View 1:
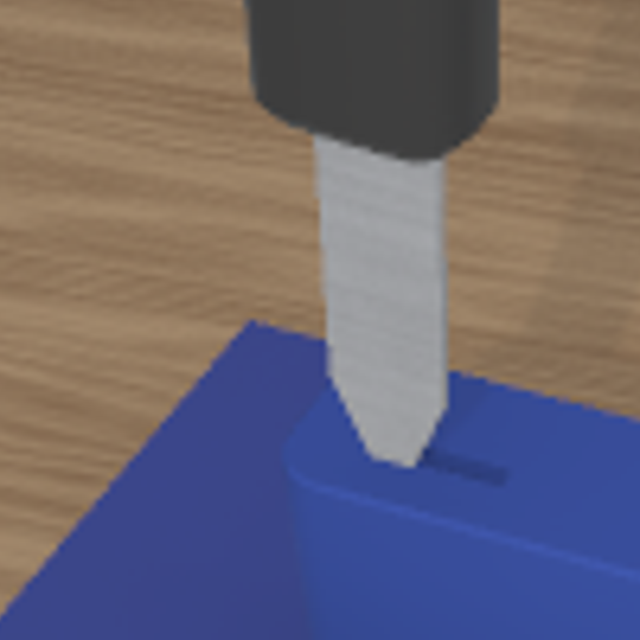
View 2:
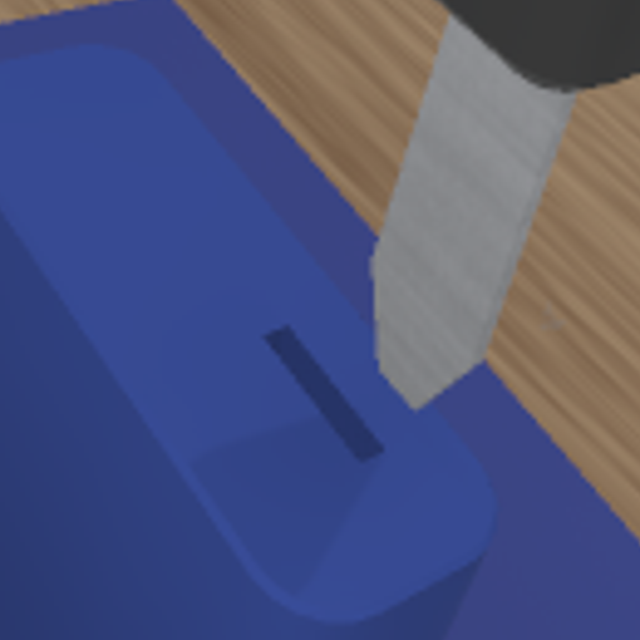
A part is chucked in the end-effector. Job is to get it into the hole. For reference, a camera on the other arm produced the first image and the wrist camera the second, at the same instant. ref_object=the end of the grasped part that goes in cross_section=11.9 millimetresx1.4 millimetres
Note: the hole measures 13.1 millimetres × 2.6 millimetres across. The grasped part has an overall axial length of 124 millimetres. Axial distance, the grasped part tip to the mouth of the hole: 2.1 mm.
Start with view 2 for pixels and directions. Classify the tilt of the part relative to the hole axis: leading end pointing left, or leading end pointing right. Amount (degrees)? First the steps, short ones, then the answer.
Leading end at (399, 388)
30 mm back along its center line: (505, 72)
If it were straight, that would be at (531, 81)
The difference has a component of 27.6 px left
At about 14.11 px/mm, that's 27.6 / 14.11 = 2.0 mm
Its back end leans asin(2.0 / 30) = 4° that way, so its leading end points right
So: 4° right
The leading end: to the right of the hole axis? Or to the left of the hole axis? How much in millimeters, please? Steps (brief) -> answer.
Leading end at (399, 388), hole at (322, 391)
Gap along the axis ≈ 2.1 mm
Pushed straight in, it lands at (390, 408)
Its miss has a component of 69.5 px right
Scale that way ≈ 13.01 px/mm
Offset = 69.5 / 13.01 = 5.3 mm
So: 5.3 mm right
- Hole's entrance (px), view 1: (446, 462)
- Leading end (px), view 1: (392, 460)
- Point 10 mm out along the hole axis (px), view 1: (437, 374)
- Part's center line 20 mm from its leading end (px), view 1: (384, 273)
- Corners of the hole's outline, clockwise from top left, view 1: (392, 438), (512, 470), (501, 486), (380, 453)
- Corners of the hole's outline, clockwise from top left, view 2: (262, 335), (288, 325), (385, 450), (359, 463)
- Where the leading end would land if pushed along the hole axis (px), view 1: (394, 478)
